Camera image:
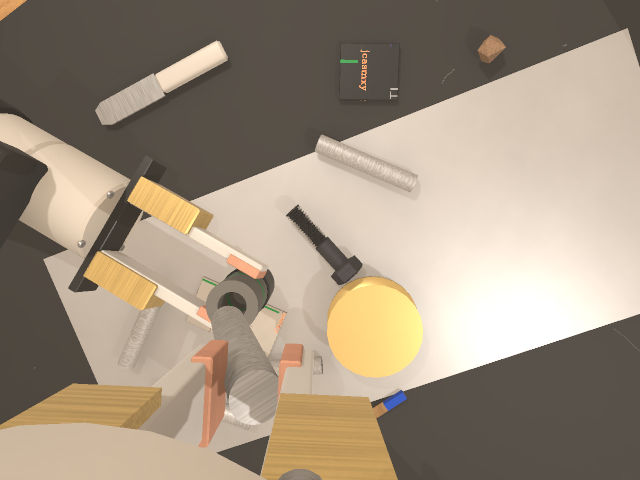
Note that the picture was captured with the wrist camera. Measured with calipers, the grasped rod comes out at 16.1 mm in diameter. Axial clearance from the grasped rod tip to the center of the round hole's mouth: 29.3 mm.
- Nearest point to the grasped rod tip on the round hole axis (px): (220, 319)
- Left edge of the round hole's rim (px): (217, 306)

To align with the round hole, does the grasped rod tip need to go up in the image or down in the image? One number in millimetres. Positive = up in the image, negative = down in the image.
1.4
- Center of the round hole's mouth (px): (232, 306)
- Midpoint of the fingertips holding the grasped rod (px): (254, 379)
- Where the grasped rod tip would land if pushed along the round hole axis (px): (238, 308)
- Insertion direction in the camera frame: [-0.01, -0.06, 1.00]
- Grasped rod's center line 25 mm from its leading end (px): (233, 335)

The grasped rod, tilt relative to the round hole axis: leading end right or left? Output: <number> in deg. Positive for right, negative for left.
-17
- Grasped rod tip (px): (227, 321)
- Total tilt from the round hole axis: 17°
